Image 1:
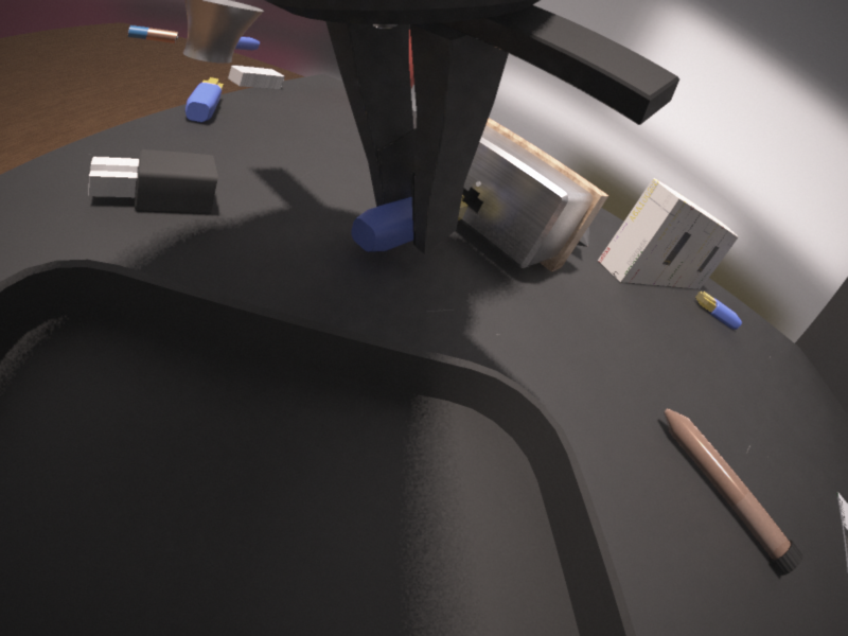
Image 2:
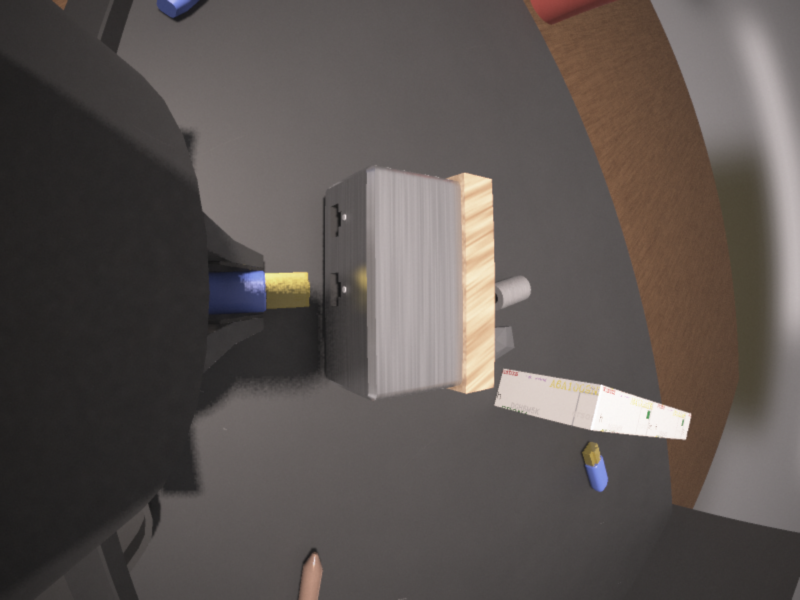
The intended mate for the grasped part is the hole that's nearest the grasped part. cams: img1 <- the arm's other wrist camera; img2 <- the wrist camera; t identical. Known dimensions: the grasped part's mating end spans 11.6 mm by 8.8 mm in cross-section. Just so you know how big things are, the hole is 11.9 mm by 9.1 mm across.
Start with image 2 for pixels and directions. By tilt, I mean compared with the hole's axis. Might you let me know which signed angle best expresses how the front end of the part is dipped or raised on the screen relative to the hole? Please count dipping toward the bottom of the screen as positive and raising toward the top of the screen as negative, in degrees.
-2°
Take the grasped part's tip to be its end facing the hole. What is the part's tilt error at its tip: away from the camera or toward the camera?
The tip is off by 9° toward the camera.
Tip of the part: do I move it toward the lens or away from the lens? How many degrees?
Away from the lens, 9°
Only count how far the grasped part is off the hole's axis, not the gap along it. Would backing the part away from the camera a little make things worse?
Yes
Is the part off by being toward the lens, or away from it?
Away from the lens, 1 mm.
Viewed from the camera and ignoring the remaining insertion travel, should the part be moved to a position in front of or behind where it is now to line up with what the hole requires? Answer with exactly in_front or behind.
in_front
